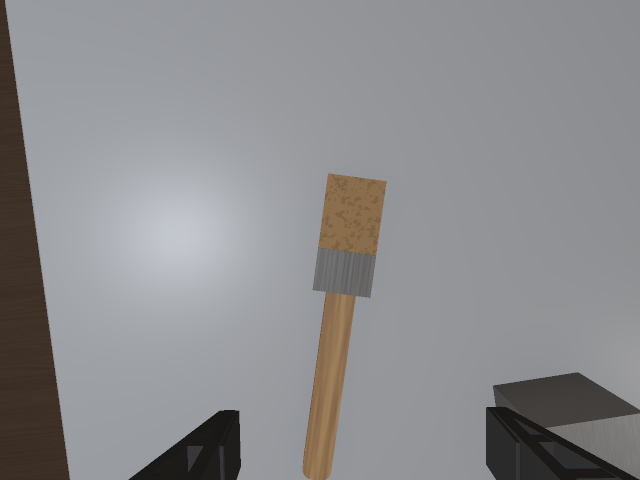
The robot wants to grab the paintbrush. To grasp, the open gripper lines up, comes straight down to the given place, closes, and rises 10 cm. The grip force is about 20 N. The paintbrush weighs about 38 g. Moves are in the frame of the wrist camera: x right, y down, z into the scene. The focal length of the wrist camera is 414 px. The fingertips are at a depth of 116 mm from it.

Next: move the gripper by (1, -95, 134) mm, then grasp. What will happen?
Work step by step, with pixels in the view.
Open fingertips: (285, 176) and (399, 174)
Their height above the table: 9 mm
Way in: clear.
The fingers overlap it by 3 mm from their tips.
Width at the pads: 35 mm
Once gripped, the pads press on it head-on.
Weight: about 38 g
Center of mass: (338, 305), 77 mm horizontally from the middle of where it's gripped
The pads can hold that.
Answer: It's held firmly, and lifts cleanly.

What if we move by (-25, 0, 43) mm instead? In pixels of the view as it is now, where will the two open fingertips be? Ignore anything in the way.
(196, 385) and (375, 383)

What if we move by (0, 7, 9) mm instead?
(246, 446) and (473, 444)
